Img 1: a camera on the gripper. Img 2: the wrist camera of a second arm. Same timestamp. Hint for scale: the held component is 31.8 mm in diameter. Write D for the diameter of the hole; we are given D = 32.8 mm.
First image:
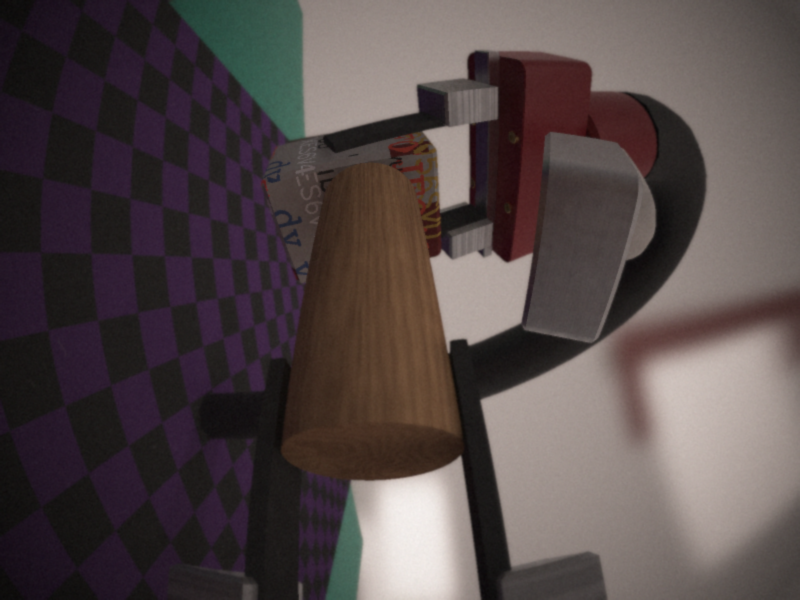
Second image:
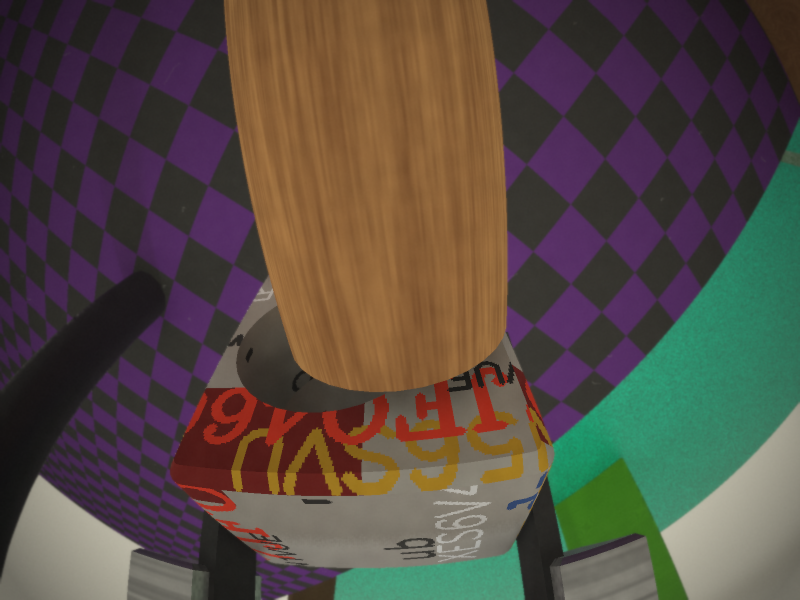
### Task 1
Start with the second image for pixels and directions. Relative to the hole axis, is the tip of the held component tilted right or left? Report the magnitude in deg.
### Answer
1 deg left
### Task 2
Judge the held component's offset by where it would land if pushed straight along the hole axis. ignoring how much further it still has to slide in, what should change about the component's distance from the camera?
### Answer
make it farther
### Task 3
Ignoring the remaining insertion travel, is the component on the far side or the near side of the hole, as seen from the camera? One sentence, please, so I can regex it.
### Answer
It is on the near side.
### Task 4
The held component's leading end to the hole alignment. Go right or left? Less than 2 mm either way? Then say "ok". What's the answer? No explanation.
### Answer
Left
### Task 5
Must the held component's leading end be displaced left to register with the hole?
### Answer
Yes
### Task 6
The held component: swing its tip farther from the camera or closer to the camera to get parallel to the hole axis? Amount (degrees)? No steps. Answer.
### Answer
6 deg farther
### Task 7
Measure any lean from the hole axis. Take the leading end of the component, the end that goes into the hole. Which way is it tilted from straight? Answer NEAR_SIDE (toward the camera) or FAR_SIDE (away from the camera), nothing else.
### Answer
NEAR_SIDE
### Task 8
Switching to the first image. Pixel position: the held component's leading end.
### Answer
(370, 205)
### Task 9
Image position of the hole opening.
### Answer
(368, 228)
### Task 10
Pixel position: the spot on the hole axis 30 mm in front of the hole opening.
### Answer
(378, 283)
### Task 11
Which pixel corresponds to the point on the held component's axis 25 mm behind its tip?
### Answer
(370, 250)
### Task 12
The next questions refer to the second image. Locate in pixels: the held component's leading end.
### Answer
(396, 320)
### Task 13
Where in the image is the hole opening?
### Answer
(332, 333)
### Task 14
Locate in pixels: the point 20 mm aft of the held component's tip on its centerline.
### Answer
(377, 182)
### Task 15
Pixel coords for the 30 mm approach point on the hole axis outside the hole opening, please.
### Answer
(288, 139)
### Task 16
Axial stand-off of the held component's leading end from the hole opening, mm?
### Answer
2.7 mm
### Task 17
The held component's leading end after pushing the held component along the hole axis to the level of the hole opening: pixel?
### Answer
(398, 334)
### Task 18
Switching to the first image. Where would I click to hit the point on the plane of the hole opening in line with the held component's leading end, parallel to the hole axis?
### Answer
(369, 202)
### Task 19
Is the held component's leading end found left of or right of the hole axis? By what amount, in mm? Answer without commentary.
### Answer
2.2 mm right
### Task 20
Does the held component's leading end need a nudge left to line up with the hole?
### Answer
Yes
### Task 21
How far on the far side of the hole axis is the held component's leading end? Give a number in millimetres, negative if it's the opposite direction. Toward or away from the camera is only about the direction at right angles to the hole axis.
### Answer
-10.5
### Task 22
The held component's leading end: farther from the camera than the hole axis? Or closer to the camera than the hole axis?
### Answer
Closer
